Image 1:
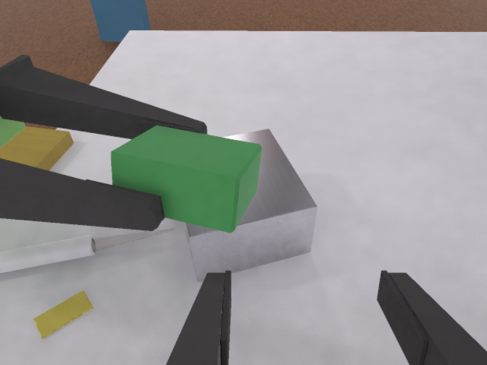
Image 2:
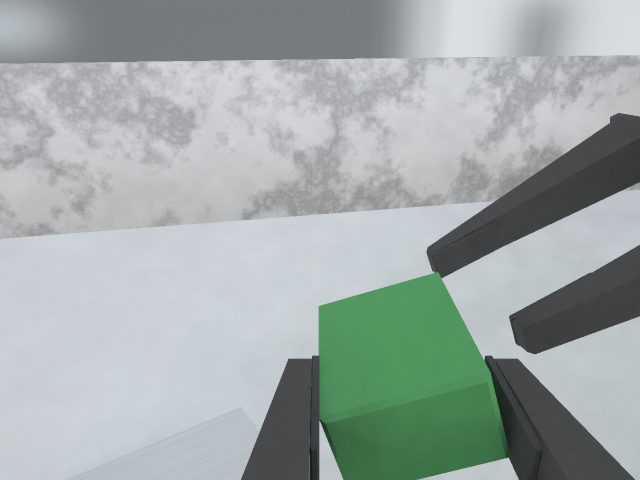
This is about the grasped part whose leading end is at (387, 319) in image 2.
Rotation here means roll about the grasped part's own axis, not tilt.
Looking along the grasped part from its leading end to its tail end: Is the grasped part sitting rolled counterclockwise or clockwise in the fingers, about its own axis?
clockwise
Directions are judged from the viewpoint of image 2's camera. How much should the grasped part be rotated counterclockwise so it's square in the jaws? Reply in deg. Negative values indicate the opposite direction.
-17.9
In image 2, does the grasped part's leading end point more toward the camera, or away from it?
away
